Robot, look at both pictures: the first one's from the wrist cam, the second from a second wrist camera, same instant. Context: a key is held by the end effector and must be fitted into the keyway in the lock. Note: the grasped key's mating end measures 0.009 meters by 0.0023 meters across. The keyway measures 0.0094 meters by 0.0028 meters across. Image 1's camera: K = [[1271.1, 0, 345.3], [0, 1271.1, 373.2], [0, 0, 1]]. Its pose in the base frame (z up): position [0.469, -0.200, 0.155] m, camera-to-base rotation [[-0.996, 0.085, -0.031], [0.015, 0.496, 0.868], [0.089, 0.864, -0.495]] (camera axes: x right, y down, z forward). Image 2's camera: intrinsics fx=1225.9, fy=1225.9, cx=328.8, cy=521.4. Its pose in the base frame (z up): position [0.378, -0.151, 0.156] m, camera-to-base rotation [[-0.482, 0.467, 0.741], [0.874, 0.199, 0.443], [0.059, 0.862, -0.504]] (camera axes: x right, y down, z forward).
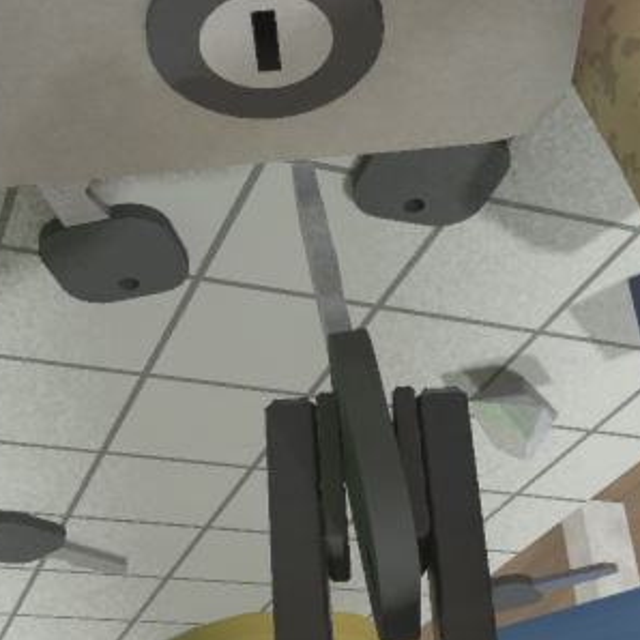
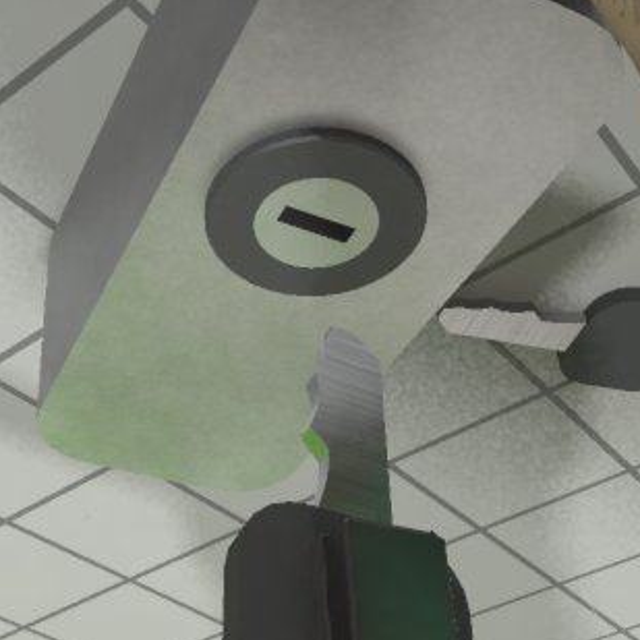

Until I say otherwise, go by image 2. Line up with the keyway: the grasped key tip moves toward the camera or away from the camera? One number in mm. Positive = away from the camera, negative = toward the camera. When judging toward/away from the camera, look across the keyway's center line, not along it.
2.2
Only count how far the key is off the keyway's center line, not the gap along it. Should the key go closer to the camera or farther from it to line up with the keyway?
Farther
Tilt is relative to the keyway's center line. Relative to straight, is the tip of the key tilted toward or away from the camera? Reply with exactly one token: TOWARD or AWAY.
AWAY
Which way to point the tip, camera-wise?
Toward the camera.
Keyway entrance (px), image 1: (266, 41)
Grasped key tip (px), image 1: (302, 172)
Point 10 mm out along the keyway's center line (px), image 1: (271, 109)
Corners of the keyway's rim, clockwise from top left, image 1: (249, 11), (275, 9), (281, 70), (258, 72)
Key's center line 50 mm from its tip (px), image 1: (399, 607)
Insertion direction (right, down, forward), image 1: [-0.09, -0.86, 0.50]
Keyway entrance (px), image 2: (316, 224)
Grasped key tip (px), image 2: (337, 335)
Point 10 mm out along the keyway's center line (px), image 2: (321, 288)
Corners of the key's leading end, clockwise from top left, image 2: (331, 325), (353, 333), (343, 346), (322, 338)
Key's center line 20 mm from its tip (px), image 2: (345, 476)
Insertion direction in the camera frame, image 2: [-0.06, -0.86, 0.50]
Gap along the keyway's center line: 18.9 mm
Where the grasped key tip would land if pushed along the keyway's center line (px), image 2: (327, 210)
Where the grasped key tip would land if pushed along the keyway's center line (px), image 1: (290, 40)
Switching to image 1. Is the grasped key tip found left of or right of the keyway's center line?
Right
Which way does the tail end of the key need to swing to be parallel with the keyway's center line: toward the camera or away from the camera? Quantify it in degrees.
Away, 5 degrees
